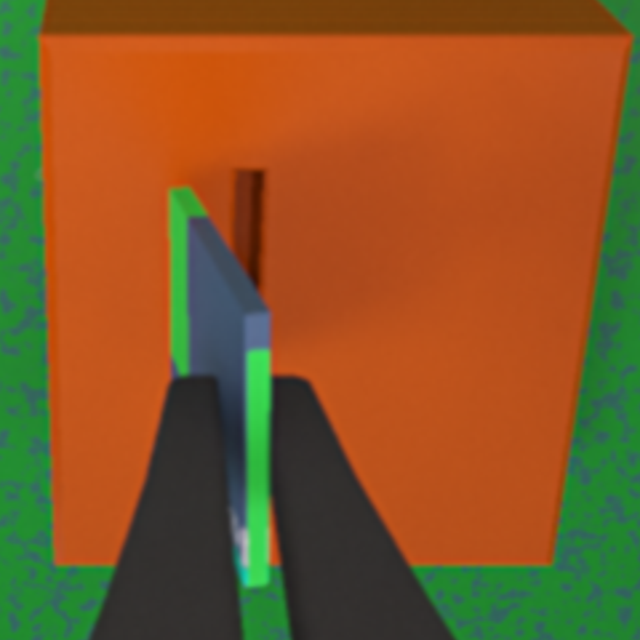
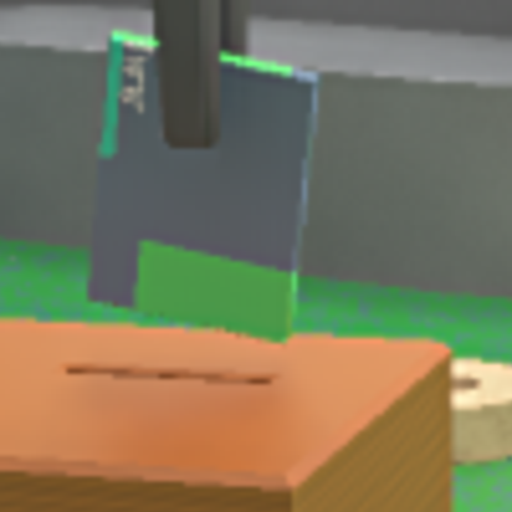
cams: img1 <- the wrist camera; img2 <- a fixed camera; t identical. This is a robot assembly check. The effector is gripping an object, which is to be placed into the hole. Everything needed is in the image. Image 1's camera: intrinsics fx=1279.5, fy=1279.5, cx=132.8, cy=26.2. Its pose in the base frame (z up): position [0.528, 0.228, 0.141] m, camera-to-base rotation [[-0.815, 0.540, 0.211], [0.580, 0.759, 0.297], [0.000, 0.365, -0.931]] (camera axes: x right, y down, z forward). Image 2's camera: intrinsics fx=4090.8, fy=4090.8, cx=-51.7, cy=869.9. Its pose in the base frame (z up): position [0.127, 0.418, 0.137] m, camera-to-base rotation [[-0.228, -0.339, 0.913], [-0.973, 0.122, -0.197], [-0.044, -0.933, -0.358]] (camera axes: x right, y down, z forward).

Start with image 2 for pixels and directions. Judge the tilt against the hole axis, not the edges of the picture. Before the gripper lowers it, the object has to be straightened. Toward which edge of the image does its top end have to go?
Left
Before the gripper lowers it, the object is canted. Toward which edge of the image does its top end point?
Right
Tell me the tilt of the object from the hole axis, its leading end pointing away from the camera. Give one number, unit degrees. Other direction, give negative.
12
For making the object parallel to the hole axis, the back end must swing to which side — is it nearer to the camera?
no
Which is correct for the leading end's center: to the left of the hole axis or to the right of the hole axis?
right
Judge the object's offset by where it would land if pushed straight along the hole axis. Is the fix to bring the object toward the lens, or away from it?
Toward the lens, 7 mm.
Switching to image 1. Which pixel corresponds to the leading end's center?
(180, 296)
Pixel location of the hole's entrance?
(246, 275)
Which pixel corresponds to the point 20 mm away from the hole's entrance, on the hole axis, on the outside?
(264, 392)
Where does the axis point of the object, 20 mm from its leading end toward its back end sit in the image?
(223, 385)
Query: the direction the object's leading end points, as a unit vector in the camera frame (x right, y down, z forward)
[-0.16, -0.19, 0.97]
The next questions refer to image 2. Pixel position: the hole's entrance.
(165, 373)
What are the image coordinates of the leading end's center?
(187, 319)
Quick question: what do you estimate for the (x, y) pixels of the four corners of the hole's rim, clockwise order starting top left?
(58, 370), (67, 364), (274, 375), (266, 382)
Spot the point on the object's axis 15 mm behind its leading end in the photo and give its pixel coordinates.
(199, 198)
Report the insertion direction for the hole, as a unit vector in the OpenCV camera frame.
[0.04, 0.93, 0.36]
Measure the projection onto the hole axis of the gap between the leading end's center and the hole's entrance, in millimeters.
4
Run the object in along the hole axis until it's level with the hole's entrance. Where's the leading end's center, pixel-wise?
(188, 357)
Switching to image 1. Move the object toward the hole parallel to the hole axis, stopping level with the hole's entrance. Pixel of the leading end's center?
(178, 273)
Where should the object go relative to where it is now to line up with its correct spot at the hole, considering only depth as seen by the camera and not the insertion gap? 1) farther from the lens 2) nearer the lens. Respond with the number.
1
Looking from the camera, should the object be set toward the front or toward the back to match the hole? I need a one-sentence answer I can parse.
It should be set toward the back.
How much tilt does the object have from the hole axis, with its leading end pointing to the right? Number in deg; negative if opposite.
-10
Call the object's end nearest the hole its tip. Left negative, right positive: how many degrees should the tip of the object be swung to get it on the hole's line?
10°
